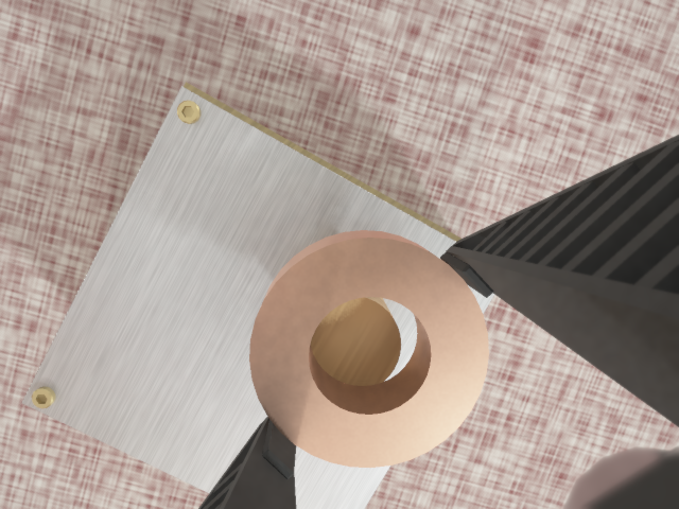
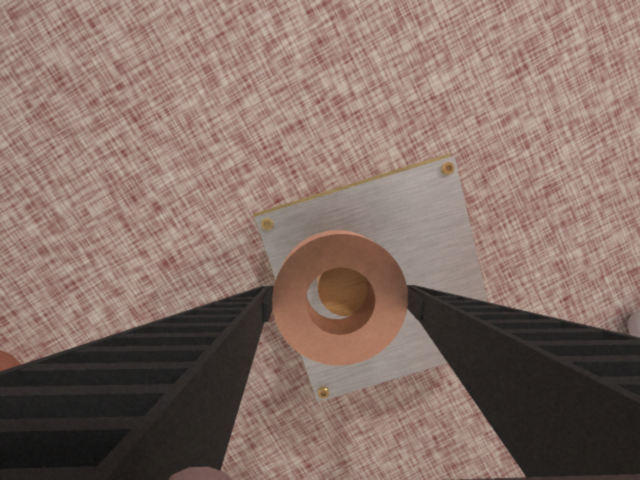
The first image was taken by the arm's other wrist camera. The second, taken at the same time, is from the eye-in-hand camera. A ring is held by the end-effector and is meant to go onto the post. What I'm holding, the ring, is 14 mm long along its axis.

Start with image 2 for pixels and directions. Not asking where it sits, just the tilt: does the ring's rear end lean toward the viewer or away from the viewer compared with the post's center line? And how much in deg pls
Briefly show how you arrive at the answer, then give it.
If it were straight, the ring would be seen about 19° from end-on
It's seen about 18° from end-on
Its rear end leans 19 - 18 = 1° toward the viewer, so its leading end points away from the viewer
Answer: toward, 1°
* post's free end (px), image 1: (350, 345)
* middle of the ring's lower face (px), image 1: (363, 334)
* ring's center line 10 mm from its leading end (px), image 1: (368, 349)
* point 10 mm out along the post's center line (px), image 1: (352, 361)
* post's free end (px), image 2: (347, 288)
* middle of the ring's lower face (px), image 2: (337, 289)
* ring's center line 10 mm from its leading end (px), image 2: (339, 297)
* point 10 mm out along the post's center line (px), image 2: (350, 296)
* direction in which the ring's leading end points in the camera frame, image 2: [-0.03, -0.13, 0.99]
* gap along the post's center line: 1.3 mm
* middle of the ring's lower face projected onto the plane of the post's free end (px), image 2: (336, 288)
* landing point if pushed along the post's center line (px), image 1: (363, 333)

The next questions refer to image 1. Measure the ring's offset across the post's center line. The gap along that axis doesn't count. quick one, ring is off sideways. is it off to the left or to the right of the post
to the right
